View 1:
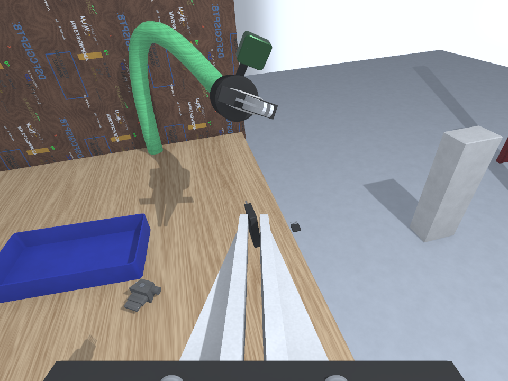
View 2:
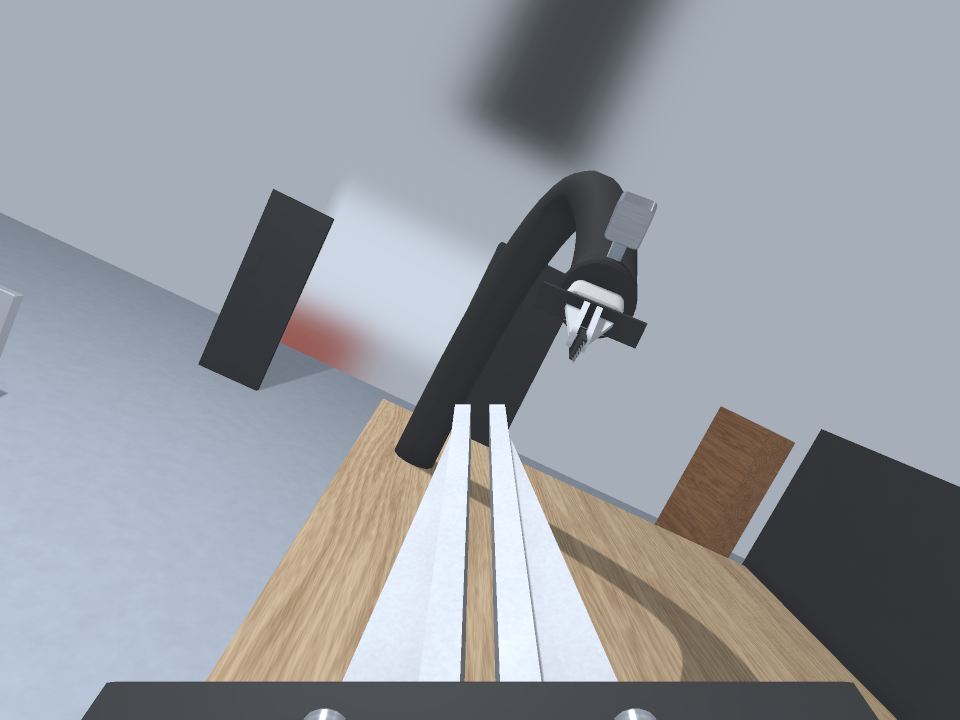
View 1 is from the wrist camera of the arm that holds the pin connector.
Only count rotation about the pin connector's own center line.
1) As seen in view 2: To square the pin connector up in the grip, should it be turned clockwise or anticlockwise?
anticlockwise
